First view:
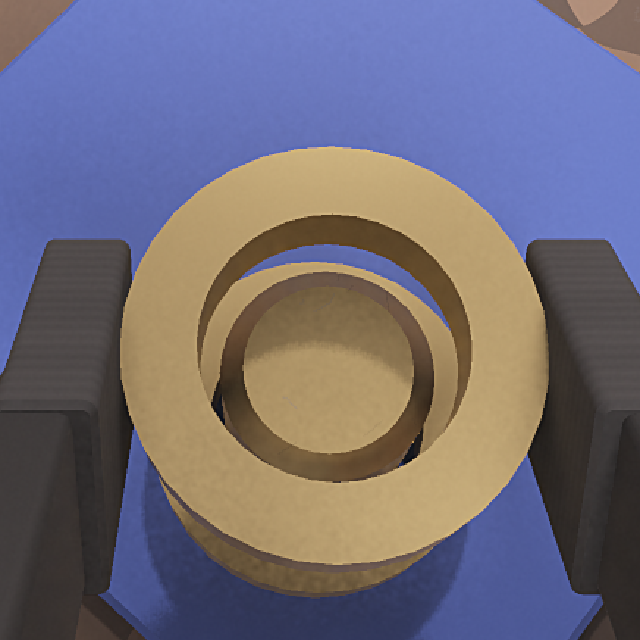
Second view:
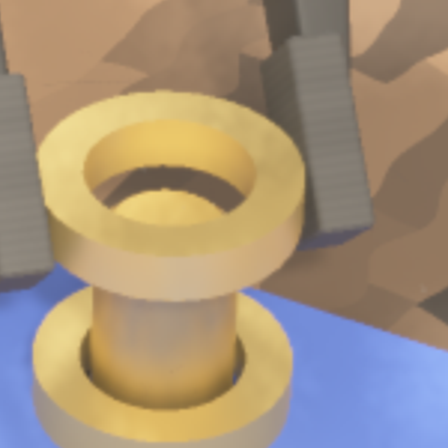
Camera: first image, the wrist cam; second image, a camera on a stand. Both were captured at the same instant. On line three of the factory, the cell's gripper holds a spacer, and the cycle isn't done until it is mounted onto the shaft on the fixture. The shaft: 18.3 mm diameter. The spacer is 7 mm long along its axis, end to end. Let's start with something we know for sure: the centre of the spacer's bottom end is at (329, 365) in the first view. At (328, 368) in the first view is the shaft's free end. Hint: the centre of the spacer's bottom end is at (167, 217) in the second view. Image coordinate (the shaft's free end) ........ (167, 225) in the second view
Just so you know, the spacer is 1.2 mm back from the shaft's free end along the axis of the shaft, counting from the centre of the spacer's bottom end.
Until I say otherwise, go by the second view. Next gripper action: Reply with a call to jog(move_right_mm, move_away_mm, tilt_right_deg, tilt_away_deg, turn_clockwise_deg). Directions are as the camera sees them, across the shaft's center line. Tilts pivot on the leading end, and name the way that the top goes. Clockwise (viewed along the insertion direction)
jog(0.0, -0.1, 0, 0, 0)
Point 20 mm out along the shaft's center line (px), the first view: (344, 296)
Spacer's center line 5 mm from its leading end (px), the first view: (332, 350)
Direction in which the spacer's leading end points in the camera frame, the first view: [0.00, 0.34, 0.94]
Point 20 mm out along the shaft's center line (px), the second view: (172, 95)
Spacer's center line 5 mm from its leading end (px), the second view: (169, 185)
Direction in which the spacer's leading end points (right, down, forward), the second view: [0.01, 0.79, 0.61]
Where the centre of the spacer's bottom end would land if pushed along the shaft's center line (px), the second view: (167, 224)
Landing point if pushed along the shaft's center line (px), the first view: (328, 369)

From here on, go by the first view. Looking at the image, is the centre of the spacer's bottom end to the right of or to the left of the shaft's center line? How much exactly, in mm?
0 mm

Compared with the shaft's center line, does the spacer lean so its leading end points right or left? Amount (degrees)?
0°
